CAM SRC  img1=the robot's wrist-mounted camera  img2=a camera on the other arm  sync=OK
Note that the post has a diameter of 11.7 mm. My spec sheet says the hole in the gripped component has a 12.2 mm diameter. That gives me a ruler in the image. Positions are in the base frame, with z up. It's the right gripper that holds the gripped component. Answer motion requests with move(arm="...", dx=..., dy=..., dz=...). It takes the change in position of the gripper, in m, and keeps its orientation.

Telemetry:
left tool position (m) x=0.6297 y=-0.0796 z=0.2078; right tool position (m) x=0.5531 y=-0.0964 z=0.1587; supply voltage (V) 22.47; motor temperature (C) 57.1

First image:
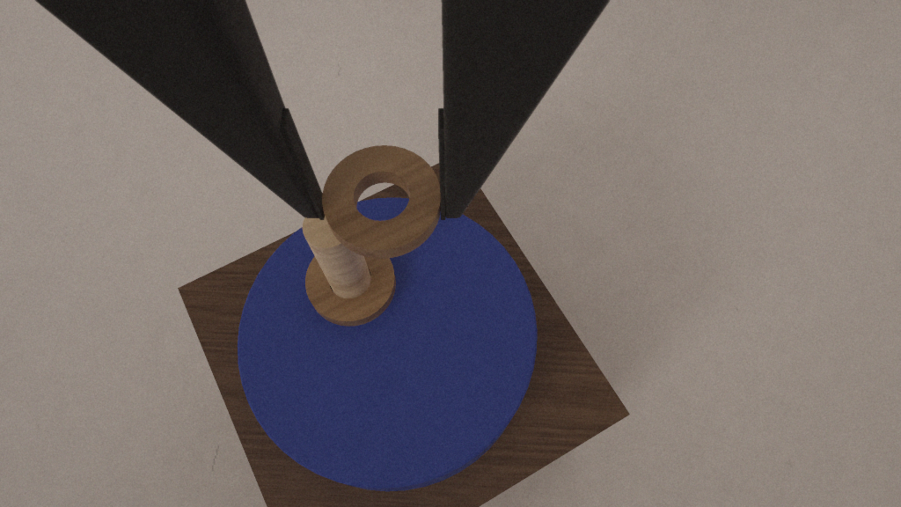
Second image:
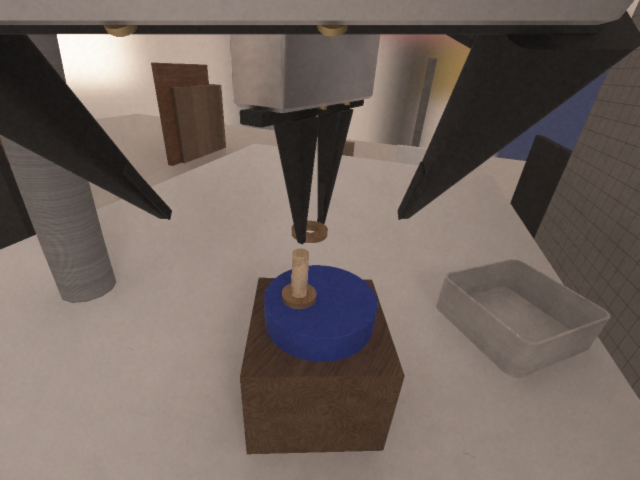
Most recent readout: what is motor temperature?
57.1 C

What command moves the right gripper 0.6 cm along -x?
move(arm="right", dx=-0.0060, dy=0.0000, dz=0.0000)

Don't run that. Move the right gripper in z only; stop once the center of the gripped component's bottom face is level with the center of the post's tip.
move(arm="right", dx=0.0000, dy=0.0000, dz=-0.0077)
